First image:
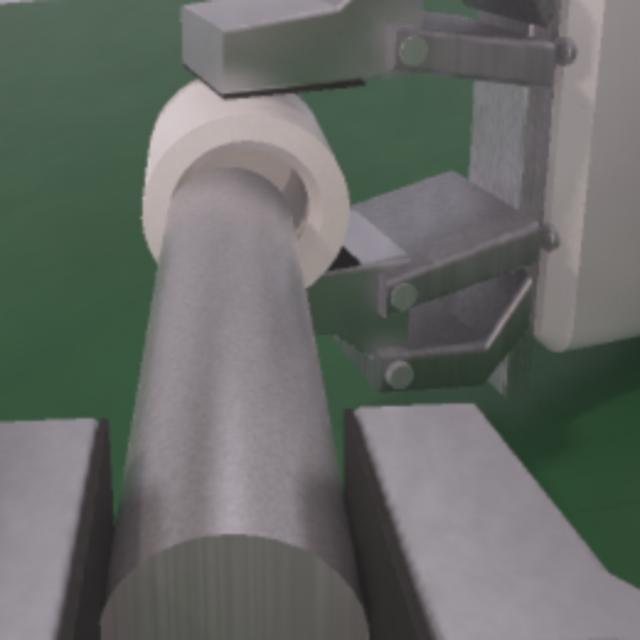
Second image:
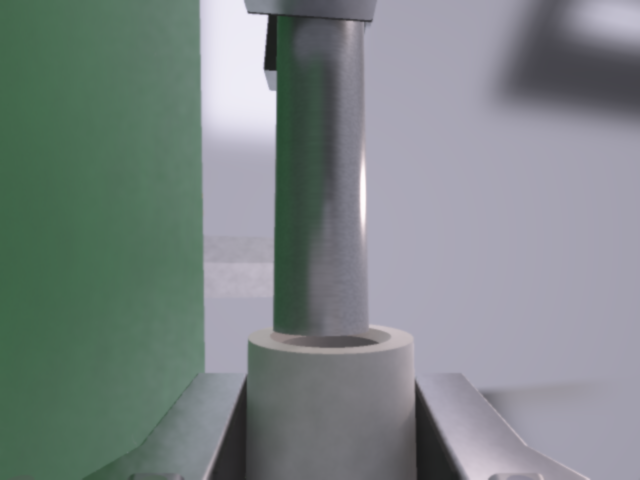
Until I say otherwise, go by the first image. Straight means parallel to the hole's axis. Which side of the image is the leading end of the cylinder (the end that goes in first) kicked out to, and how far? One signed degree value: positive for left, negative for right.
-2°

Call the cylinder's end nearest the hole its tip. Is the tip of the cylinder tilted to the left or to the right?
The tip is tilted to the right.

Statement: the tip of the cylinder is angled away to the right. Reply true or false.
true

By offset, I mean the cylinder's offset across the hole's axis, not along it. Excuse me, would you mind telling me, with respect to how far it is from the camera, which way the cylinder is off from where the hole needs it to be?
Too far from the camera

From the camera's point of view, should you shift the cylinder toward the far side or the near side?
The near side

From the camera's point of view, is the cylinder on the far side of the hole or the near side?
The far side

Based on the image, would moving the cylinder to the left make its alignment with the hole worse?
Yes
